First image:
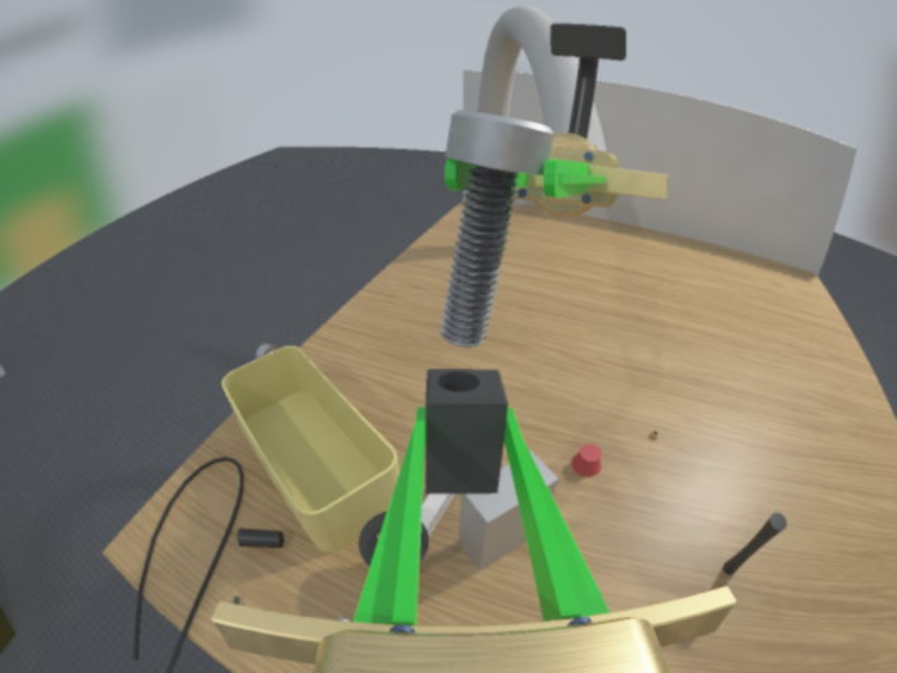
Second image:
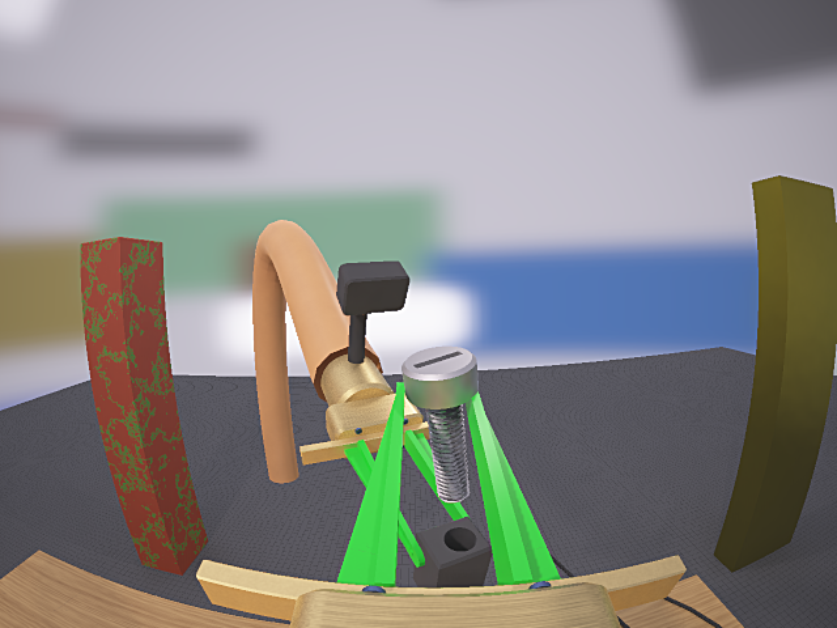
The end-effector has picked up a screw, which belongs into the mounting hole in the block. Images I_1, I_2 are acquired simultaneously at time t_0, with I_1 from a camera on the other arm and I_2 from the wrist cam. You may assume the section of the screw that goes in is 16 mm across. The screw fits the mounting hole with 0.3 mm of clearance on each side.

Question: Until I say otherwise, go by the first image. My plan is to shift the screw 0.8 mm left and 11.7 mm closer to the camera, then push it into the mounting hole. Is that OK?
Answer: Not yet. That move goes the wrong way. Tilt the screw's rear end 8° left and 5° farther from the camera, pivoting on its tip. Move the screw 0.8 mm left and 11.7 mm farther from the camera. Then push it straight in.
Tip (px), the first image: [462, 336]
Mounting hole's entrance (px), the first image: [458, 381]
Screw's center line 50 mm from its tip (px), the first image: [490, 190]
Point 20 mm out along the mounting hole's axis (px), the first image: [460, 333]
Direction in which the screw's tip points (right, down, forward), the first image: [-0.15, 0.88, 0.44]
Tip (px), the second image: [453, 492]
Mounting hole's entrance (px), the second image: [460, 539]
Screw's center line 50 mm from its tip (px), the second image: [444, 407]
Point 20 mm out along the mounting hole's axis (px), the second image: [464, 513]
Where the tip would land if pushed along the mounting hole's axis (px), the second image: [449, 524]
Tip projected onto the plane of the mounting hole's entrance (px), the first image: [459, 396]
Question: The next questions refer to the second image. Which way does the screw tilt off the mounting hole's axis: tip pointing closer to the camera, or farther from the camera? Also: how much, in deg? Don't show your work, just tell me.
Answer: 0°
